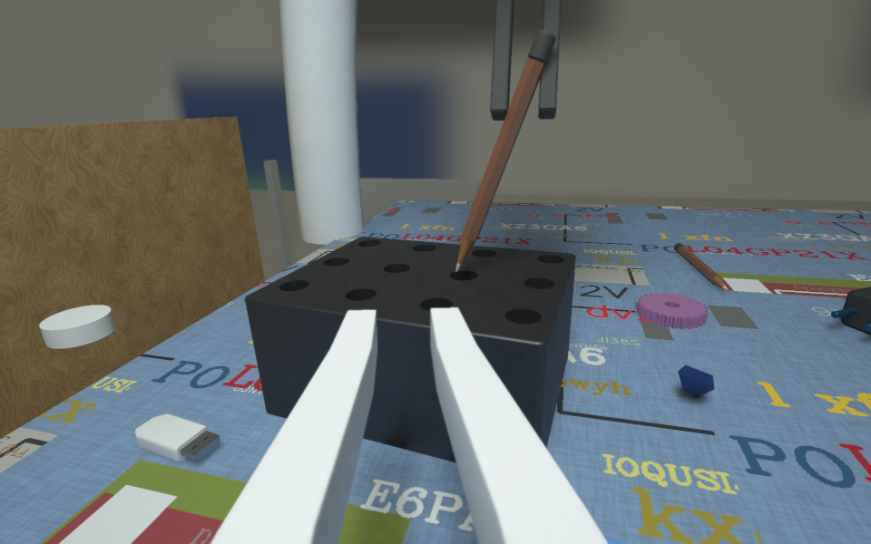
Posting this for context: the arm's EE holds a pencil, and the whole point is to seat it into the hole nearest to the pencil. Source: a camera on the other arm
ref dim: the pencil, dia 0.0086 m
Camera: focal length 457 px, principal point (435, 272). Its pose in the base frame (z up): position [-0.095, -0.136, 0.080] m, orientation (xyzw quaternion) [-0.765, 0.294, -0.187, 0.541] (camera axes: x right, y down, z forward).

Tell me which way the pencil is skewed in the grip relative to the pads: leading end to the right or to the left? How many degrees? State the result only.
Left, 20°
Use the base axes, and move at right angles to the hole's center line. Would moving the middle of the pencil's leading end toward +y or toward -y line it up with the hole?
-y
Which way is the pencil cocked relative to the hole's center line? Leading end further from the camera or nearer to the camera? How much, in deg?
Further, 2°
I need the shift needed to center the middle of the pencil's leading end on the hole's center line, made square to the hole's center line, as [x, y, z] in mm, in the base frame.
[2.8, -2.4, 0.0]
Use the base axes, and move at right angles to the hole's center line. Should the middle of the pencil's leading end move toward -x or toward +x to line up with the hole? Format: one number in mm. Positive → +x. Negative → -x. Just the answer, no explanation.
2.8
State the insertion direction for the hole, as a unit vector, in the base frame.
[0.00, 0.00, -1.00]
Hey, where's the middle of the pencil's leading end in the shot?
(456, 271)
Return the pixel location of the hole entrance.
(463, 275)
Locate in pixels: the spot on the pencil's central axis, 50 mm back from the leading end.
(492, 178)
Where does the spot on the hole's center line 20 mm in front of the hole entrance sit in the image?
(463, 237)
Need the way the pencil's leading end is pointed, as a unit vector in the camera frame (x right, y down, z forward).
[-0.31, 0.87, 0.38]
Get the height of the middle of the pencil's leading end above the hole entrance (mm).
2.3 mm
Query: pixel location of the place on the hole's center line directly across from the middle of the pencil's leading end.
(463, 271)
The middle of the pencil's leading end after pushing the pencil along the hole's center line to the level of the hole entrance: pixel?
(456, 275)
